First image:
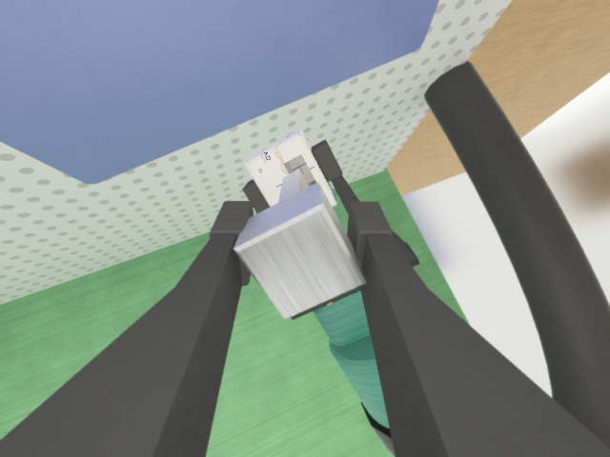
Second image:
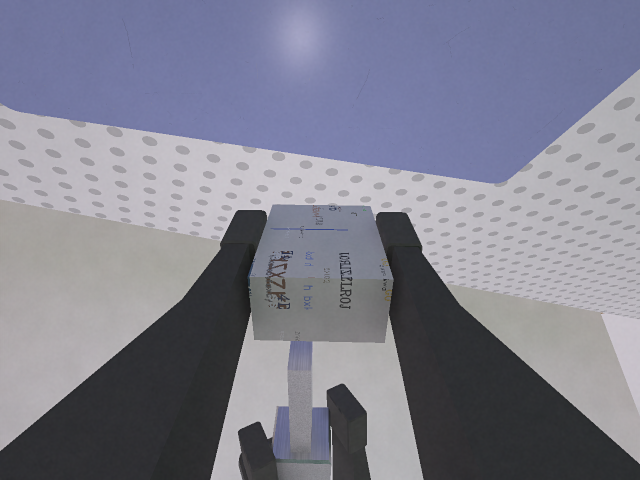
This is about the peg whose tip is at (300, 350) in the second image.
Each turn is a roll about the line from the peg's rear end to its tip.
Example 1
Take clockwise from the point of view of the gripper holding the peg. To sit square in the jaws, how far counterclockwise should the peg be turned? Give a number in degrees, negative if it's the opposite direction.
-29
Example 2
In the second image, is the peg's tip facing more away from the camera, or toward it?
Toward
